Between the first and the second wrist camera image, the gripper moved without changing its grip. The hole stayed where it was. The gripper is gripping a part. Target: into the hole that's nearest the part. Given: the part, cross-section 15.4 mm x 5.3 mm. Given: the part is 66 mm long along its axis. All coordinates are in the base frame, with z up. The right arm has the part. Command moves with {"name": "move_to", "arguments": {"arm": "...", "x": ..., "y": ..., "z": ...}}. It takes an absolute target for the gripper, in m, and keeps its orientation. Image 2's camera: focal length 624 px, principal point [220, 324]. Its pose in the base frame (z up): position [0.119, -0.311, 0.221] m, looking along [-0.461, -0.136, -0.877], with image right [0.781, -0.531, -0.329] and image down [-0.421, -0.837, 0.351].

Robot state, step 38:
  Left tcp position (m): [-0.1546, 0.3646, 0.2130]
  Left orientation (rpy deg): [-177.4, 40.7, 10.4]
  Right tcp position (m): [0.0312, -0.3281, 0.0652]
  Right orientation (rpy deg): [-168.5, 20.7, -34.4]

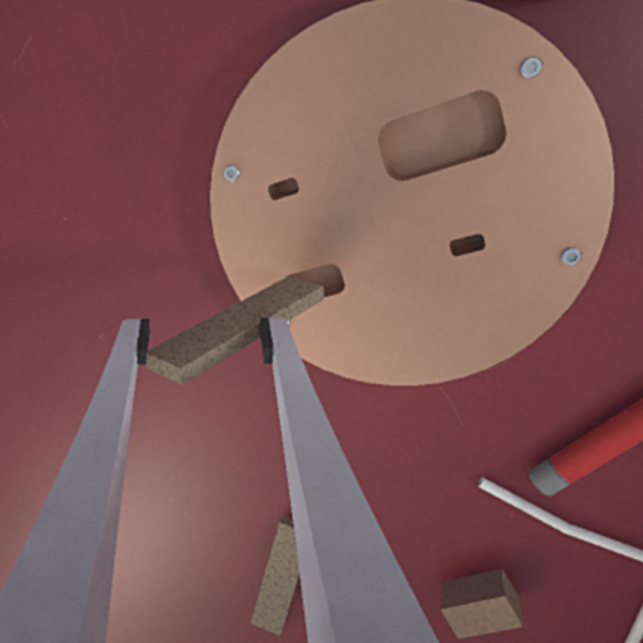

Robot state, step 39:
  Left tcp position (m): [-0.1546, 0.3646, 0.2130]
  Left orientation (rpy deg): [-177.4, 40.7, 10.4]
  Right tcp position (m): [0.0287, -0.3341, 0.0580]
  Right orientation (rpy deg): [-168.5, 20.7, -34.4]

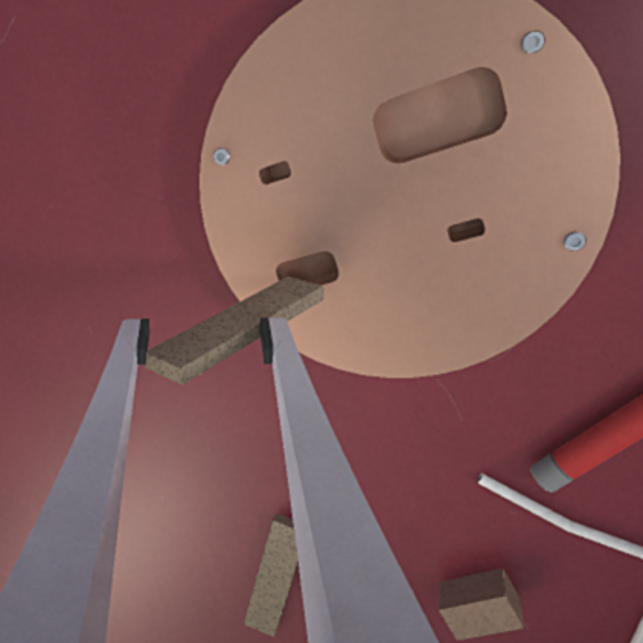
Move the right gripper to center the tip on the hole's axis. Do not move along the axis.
{"name": "move_to", "arguments": {"arm": "right", "x": 0.0307, "y": -0.3303, "z": 0.0580}}

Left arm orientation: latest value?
[-177.4, 40.7, 10.4]

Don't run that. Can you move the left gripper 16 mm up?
{"name": "move_to", "arguments": {"arm": "left", "x": -0.1546, "y": 0.3646, "z": 0.2290}}

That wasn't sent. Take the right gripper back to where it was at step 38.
{"name": "move_to", "arguments": {"arm": "right", "x": 0.0312, "y": -0.3281, "z": 0.0652}}
